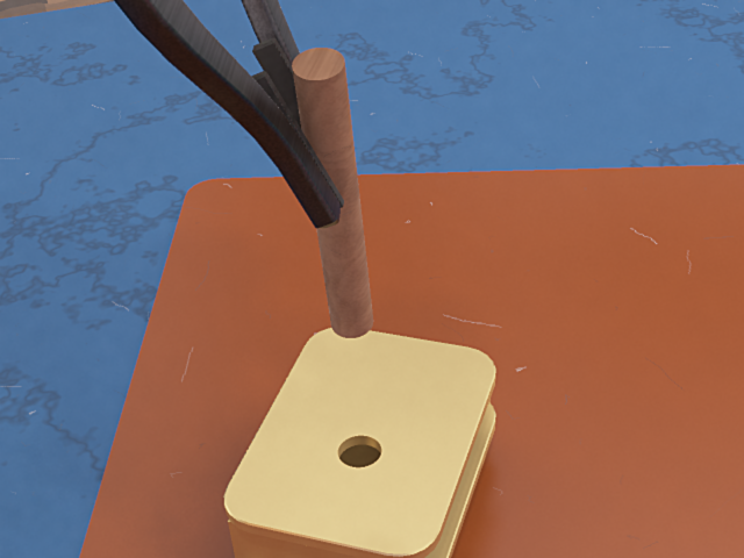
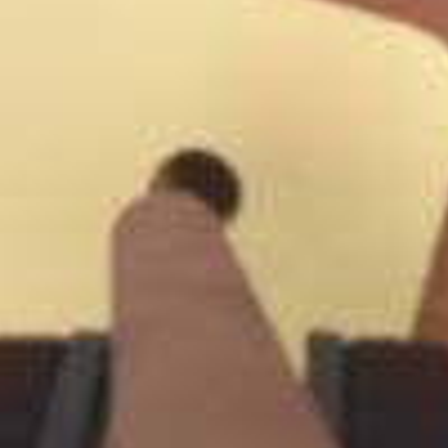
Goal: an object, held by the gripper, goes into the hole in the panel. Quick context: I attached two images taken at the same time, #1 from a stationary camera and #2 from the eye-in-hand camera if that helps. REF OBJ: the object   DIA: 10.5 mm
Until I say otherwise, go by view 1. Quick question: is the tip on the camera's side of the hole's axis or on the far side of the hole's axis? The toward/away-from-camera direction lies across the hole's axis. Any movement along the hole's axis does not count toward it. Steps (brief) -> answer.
Tip at (352, 322), hole at (359, 451)
Gap along the axis ≈ 47.9 mm
Pushed straight in, it lands at (364, 458)
Its miss has a component of 7.3 px towards the camera
Scale that way ≈ 2.7 px/mm
Offset = 7.3 / 2.7 = 2.7 mm
Final answer: Camera's side
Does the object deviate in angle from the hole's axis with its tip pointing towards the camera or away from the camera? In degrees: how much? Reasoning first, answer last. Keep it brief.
If it were straight, the object would be seen about 50° from end-on
It's seen about 41° from end-on
Its back end leans 50 - 41 = 9° towards the camera, so its tip points away from the camera
Final answer: Away, 9°
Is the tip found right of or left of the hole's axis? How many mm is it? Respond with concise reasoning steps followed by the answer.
Tip at (352, 322), hole at (359, 451)
Gap along the axis ≈ 47.9 mm
Pushed straight in, it lands at (364, 458)
Its miss has a component of 4.4 px right
Scale that way ≈ 3.71 px/mm
Offset = 4.4 / 3.71 = 1.2 mm
Final answer: Right, 1.2 mm
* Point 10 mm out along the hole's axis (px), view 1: (357, 425)
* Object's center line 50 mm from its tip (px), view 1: (332, 171)
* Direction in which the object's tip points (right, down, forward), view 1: [0.07, 0.67, 0.74]
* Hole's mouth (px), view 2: (195, 194)
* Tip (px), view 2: (167, 245)
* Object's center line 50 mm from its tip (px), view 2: (204, 389)
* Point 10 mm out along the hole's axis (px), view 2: (186, 205)
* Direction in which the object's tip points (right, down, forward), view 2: [-0.27, -0.19, 0.94]
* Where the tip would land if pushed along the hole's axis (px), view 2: (215, 182)
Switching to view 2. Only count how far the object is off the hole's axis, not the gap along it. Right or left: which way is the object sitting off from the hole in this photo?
right
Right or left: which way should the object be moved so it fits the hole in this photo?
left
